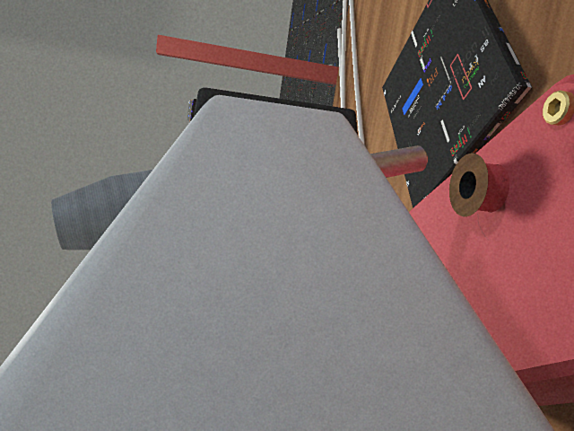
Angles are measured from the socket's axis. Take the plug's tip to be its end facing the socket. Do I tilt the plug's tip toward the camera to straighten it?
Yes.
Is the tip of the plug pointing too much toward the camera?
No
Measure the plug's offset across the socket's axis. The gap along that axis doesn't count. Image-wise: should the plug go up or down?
Down
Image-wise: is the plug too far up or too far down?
Too far up
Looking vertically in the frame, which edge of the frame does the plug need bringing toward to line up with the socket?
The bottom edge
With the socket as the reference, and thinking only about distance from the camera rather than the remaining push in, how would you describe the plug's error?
Further from the camera than the target
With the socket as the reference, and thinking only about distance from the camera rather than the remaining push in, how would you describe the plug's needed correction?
Closer to the camera
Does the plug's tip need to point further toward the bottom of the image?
Yes
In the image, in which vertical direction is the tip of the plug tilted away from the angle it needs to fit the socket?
Up
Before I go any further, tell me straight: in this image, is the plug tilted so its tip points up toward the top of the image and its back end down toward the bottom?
Yes
